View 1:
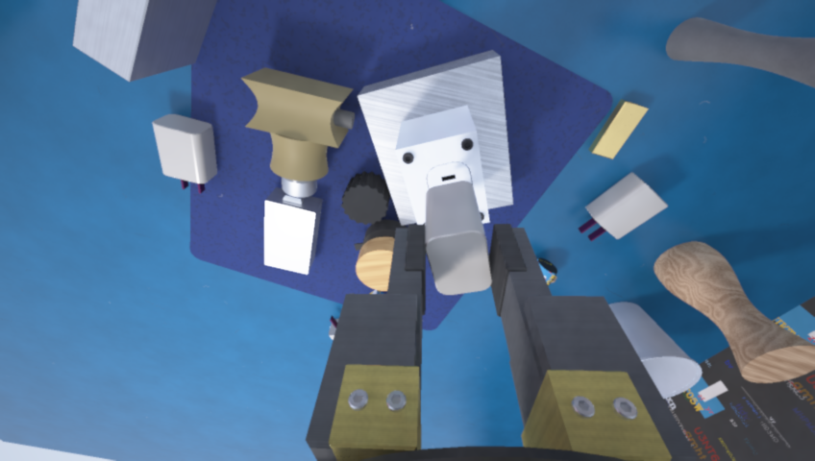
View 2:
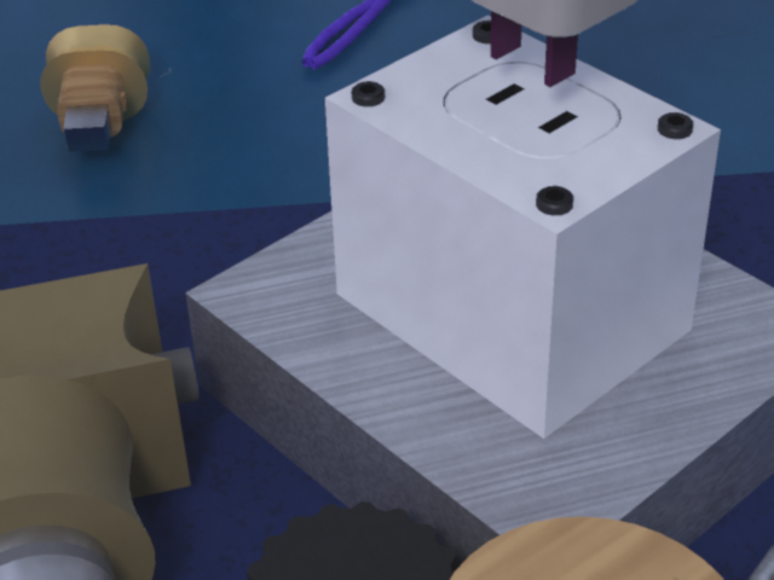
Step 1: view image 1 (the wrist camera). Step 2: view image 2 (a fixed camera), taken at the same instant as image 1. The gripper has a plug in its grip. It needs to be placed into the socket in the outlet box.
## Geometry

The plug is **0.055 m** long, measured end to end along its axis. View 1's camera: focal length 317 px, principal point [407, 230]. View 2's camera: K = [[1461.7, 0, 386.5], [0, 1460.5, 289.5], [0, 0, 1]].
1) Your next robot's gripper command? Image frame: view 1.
It's lined up and straight, so guide it straight in.
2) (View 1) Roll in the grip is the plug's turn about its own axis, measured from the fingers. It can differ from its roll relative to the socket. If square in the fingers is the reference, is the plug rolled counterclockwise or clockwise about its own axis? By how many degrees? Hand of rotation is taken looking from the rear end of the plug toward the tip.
counterclockwise, 13°
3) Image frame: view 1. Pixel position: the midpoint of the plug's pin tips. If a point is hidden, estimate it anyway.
[451, 195]
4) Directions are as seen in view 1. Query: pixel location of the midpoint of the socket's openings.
[450, 188]
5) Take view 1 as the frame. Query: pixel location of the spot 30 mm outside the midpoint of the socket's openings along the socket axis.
[454, 218]
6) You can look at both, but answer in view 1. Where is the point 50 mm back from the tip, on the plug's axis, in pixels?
[458, 257]
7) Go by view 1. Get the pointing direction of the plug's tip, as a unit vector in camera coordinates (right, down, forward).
[0.05, -0.59, 0.81]
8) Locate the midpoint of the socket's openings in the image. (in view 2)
[531, 107]
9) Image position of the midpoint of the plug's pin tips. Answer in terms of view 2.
[532, 67]
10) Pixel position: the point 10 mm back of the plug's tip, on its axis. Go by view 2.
[534, 15]
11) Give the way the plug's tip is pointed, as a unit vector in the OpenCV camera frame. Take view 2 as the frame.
[0.03, 0.77, 0.64]
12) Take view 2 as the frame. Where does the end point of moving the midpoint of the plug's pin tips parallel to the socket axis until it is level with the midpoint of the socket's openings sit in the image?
[530, 107]
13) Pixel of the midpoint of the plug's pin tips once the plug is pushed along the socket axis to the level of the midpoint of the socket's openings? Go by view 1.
[450, 187]
